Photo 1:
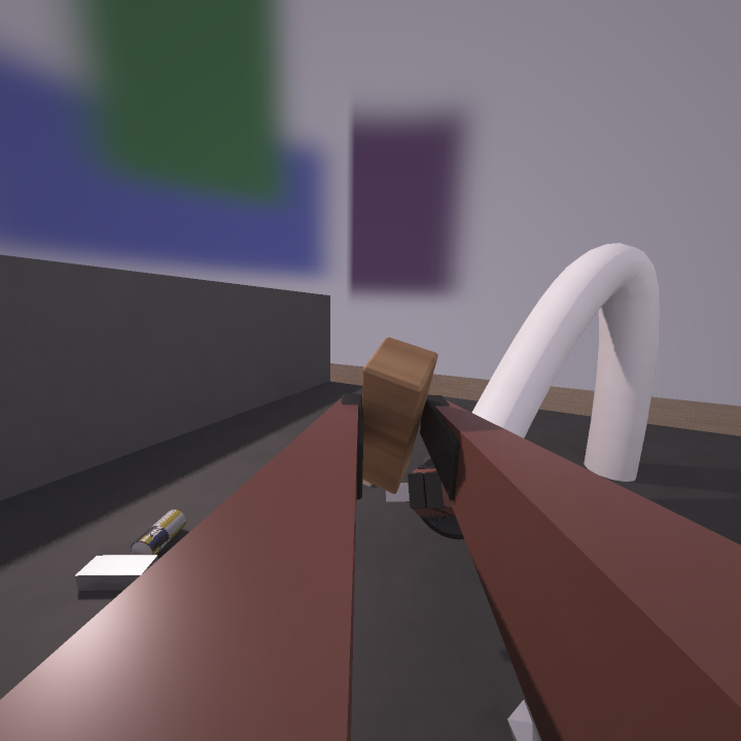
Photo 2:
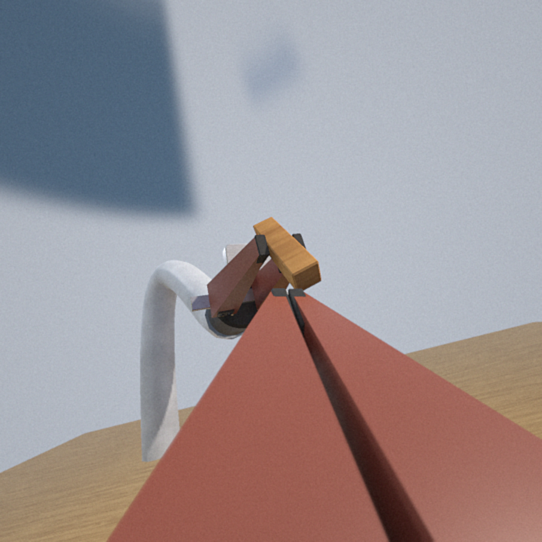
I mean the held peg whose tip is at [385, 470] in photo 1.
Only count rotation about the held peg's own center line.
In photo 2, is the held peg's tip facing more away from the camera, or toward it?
toward
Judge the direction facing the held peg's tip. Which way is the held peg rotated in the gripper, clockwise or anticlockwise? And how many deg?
27° anticlockwise
